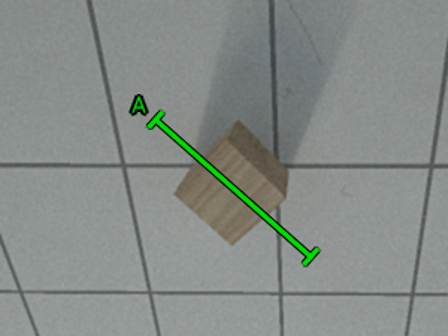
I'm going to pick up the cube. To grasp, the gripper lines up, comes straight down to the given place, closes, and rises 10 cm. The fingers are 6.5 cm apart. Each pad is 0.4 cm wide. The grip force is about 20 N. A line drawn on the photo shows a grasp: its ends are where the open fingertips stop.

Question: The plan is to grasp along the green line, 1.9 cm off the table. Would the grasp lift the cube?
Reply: Yes.
